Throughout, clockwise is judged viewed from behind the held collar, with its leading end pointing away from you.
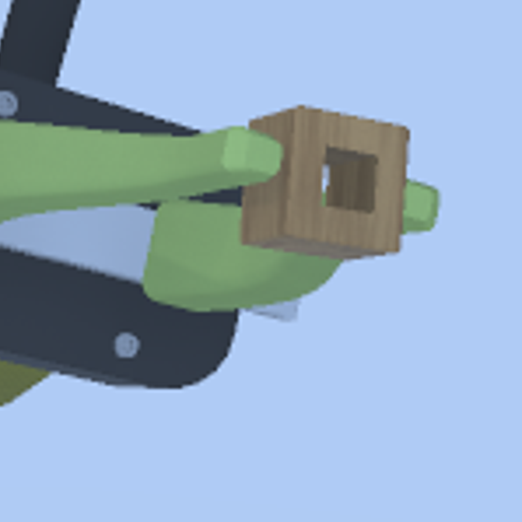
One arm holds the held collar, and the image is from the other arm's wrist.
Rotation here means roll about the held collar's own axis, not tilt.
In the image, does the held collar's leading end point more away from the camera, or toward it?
Toward

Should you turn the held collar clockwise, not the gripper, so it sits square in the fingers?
No

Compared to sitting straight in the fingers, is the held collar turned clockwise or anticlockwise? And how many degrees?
7° clockwise
